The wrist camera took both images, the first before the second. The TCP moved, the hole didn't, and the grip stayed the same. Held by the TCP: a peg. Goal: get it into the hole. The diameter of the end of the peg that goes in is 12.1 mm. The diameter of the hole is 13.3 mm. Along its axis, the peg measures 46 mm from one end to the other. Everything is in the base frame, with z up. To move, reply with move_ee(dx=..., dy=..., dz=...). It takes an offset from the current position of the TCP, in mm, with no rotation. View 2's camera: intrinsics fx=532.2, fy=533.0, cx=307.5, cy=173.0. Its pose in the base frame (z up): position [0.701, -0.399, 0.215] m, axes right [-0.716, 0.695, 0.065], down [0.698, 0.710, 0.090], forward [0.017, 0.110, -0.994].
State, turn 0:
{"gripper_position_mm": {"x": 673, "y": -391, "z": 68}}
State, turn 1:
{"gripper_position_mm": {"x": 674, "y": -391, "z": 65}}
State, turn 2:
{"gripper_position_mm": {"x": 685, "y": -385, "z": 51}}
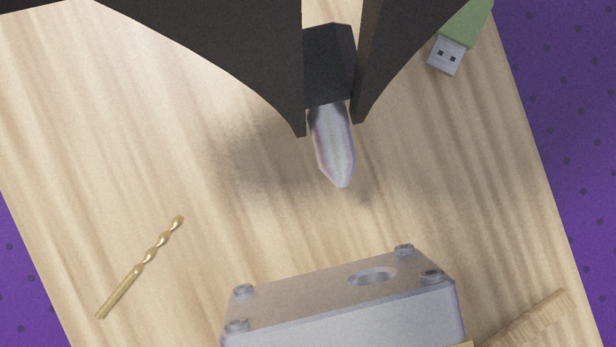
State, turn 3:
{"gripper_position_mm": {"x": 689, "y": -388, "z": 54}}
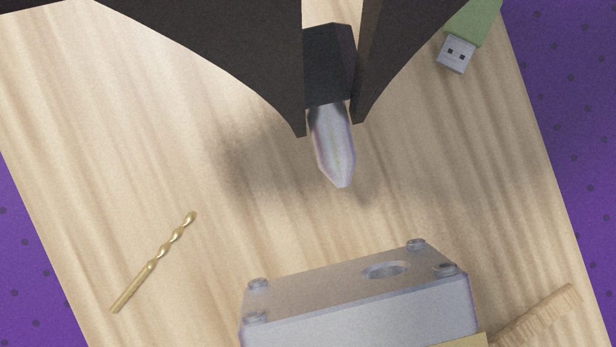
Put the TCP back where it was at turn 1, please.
move_ee(dx=-15, dy=-3, dz=11)
